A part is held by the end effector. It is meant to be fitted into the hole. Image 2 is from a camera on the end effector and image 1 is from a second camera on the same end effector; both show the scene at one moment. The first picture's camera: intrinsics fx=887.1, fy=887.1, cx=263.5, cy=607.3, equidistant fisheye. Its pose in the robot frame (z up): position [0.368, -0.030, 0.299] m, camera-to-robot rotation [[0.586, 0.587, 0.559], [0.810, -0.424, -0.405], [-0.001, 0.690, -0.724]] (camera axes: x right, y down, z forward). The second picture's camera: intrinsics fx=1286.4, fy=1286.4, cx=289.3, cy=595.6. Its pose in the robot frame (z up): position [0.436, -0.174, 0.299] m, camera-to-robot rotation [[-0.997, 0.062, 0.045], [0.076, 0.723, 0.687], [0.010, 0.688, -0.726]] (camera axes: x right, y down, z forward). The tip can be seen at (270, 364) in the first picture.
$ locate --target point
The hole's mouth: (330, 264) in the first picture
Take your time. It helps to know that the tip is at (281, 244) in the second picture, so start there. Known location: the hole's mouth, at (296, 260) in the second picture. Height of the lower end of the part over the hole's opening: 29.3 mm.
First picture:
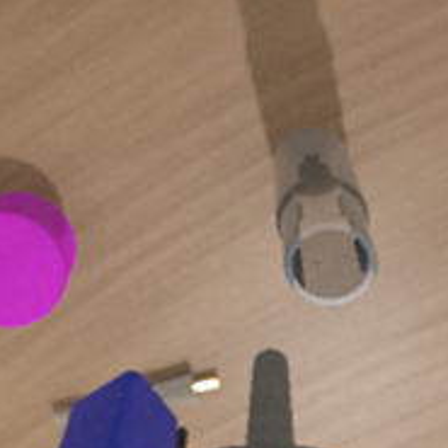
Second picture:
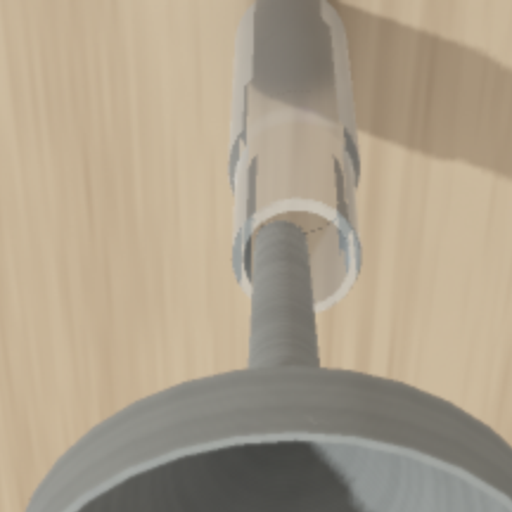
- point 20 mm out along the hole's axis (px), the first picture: (336, 297)
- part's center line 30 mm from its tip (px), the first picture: (270, 438)

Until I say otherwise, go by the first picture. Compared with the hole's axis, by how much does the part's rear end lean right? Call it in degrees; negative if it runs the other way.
0
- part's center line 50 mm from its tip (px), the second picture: (286, 450)
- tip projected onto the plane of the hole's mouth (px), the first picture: (270, 309)
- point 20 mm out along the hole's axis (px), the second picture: (298, 322)
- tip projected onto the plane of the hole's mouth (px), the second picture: (280, 157)
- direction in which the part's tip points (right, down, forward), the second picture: [-0.02, -0.68, 0.73]

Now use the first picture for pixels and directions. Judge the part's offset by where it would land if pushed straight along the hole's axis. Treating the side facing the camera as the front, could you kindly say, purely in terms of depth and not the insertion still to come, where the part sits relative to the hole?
Behind it

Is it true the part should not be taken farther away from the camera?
Yes
